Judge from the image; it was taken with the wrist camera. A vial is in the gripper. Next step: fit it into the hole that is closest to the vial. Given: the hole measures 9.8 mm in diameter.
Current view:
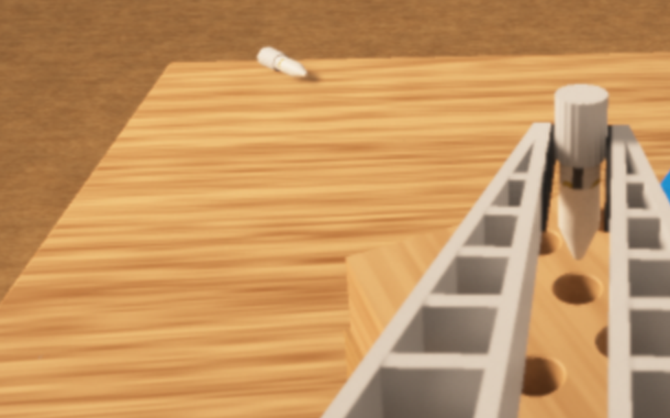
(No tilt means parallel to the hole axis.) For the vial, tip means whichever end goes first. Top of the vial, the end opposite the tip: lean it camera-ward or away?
Camera-ward
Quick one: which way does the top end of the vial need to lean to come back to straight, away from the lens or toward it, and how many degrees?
Toward the lens, 5°
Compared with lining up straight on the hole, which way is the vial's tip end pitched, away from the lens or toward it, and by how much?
Toward the lens, 5°
